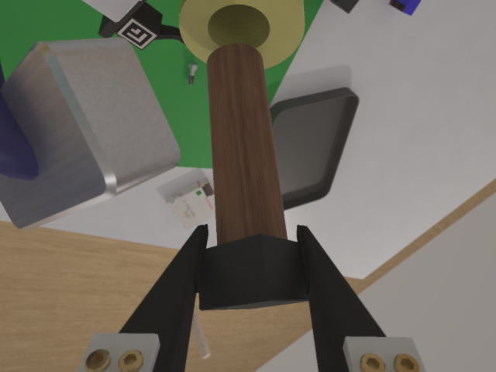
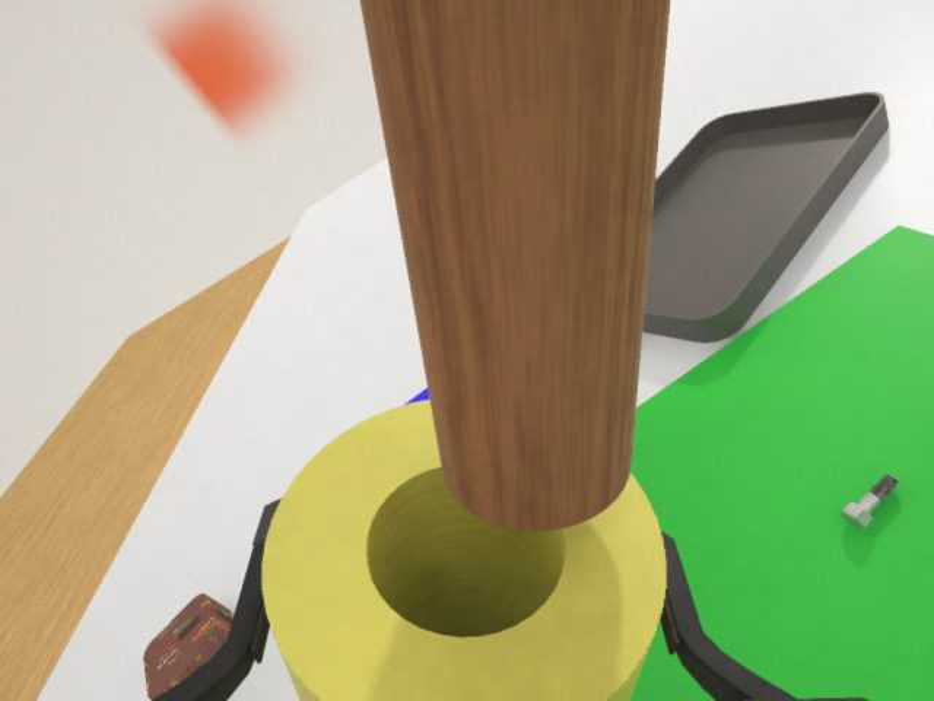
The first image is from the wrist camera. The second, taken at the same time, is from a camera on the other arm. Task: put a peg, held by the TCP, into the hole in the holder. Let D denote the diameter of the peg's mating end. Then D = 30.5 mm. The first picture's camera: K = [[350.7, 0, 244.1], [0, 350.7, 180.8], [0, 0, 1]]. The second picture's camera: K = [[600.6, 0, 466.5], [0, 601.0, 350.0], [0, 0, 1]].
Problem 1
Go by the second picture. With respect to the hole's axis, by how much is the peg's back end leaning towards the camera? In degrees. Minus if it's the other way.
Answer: -2
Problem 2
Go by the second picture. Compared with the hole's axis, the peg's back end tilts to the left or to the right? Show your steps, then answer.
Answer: Leading end at (534, 453)
50 mm back along its center line: (519, 143)
If it were straight, that would be at (564, 147)
The difference has a component of 43.7 px to the left
At about 8.88 px/mm, that's 43.7 / 8.88 = 4.9 mm
Its back end leans asin(4.9 / 50) = 6° that way, so its leading end points to the right
=> Left
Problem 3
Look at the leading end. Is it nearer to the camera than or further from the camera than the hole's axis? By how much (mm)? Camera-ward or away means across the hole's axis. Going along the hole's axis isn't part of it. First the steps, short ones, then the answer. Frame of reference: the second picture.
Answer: The second picture: leading end at (534, 453), hole at (465, 539)
The first picture: leading end at (234, 64), hole at (238, 30)
Let g be the gap along the axis, d the offset away from the second picture's camera, and s the offset to the right in the second picture
s ≈ 10.4 mm
In the second picture it looks 13.2 mm out along the axis: 0.57 g + 0.82 d - 0.07 s = 13.2
In the first picture it looks -1.7 mm across the axis (right is positive): 0.63 d - 0.78 s = -1.7
Solving: g = 9.8 mm, d = 10.2 mm
=> Further, 10.2 mm
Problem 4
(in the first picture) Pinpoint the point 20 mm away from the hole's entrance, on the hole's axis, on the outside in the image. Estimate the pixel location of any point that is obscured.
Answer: (238, 61)
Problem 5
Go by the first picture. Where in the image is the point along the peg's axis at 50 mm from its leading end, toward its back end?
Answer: (242, 146)
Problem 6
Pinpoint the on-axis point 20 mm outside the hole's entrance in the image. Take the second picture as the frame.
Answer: (465, 454)
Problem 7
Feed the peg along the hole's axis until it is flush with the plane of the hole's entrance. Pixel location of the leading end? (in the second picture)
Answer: (530, 493)
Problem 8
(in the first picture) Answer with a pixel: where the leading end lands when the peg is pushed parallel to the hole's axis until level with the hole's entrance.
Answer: (235, 49)
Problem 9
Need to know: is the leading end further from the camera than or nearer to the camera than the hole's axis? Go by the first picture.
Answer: Further
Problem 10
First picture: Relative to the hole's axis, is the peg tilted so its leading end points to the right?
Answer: No
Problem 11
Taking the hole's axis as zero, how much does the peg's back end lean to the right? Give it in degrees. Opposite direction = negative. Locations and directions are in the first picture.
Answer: 6
